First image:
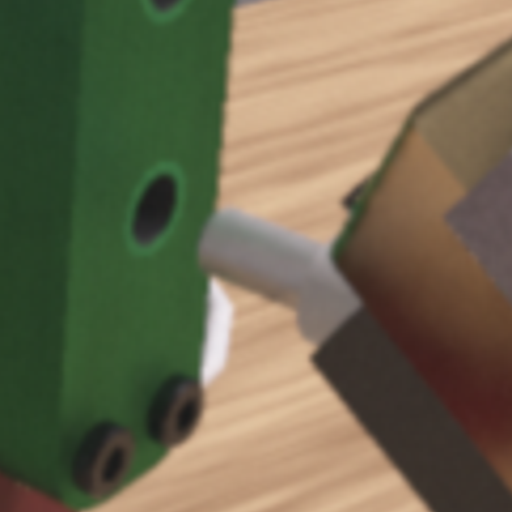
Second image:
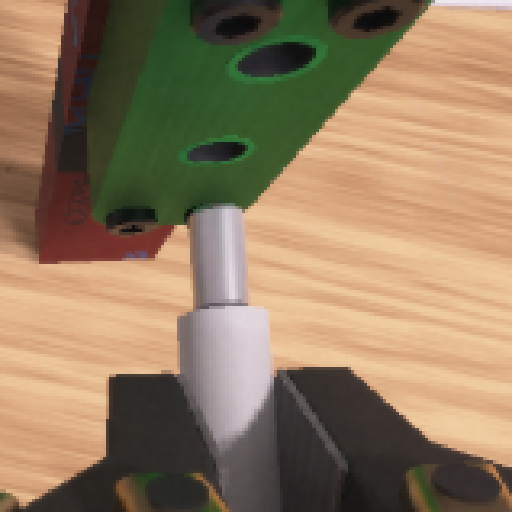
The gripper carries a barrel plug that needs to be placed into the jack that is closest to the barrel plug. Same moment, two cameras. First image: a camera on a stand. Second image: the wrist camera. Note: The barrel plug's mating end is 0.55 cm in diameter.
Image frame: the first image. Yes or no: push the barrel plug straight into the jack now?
Yes. It's lined up and straight, so push it straight in.
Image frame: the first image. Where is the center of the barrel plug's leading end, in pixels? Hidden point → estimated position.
(211, 237)
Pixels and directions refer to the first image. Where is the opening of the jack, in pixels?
(154, 209)
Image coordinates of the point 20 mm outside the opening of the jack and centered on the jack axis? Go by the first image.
(373, 298)
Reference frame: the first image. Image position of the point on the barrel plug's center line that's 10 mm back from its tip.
(320, 282)
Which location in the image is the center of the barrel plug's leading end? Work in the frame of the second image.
(215, 208)
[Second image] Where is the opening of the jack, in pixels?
(216, 152)
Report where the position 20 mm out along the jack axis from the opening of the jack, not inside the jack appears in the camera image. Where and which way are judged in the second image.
(231, 347)
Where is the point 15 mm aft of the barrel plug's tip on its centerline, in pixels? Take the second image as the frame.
(224, 355)
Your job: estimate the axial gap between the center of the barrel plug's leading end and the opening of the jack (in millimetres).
5.8
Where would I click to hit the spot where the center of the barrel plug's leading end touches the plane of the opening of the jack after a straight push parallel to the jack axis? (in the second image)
(210, 152)
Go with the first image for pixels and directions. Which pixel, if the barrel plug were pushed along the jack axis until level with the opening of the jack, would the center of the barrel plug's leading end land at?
(150, 212)
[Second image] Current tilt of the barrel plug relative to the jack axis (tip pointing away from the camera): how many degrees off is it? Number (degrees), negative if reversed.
+1
